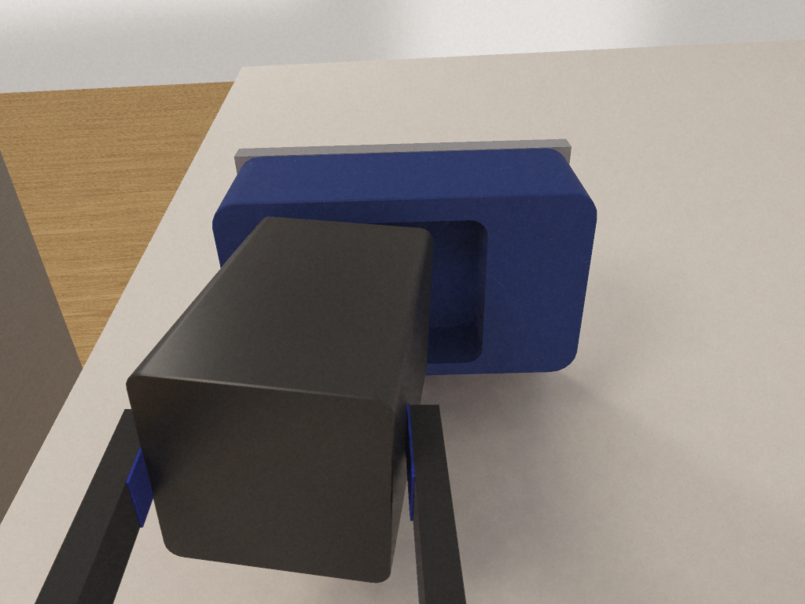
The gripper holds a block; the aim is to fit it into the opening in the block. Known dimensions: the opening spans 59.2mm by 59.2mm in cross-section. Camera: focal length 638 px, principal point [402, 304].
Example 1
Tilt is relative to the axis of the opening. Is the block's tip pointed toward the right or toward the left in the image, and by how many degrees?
Toward the right, 8.3°
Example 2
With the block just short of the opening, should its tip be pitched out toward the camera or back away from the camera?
Out toward the camera
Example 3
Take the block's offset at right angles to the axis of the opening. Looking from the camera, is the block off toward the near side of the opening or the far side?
Near side
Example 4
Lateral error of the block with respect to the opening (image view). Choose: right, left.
Left
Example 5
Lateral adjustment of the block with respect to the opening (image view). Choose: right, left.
Right
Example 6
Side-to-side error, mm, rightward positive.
-18.7 mm
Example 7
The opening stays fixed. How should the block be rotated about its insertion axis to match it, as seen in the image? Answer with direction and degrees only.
counterclockwise 2.8 degrees
